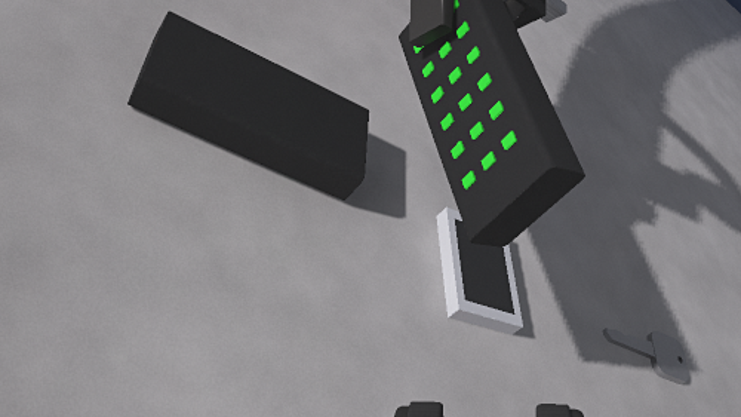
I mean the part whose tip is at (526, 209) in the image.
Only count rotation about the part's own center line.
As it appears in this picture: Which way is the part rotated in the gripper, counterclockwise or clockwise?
counterclockwise
